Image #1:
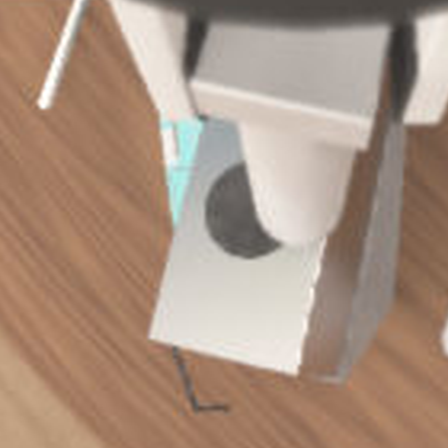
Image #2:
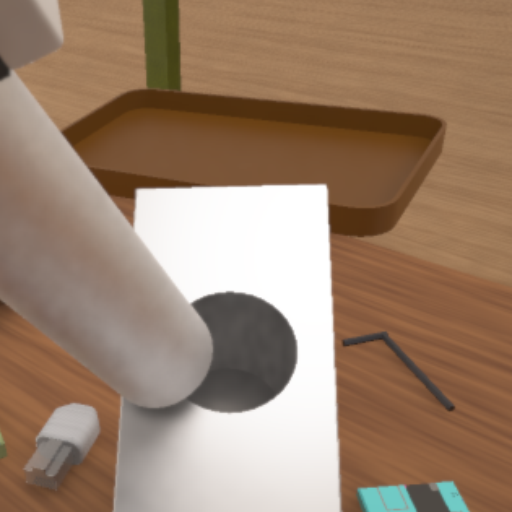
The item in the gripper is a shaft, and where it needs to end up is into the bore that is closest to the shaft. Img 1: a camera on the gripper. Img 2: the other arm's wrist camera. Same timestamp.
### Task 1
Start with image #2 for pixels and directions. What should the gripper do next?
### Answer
Swing the shaft's tail end 16° to the right, pivoting on its tip. Shift the shaft 15 mm to the right. Then guide it straight in.
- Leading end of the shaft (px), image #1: [299, 203]
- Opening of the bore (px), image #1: [251, 208]
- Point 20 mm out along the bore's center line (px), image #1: [226, 190]
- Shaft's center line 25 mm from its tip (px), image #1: [299, 179]
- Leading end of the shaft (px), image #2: [159, 355]
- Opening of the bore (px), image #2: [229, 350]
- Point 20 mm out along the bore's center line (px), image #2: [230, 306]
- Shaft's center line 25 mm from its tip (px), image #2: [112, 307]
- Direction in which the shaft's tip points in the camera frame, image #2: [0.40, 0.33, 0.85]
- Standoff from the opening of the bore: 4 mm
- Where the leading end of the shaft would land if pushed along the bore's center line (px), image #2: [160, 362]
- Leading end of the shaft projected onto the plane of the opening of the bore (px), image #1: [302, 206]
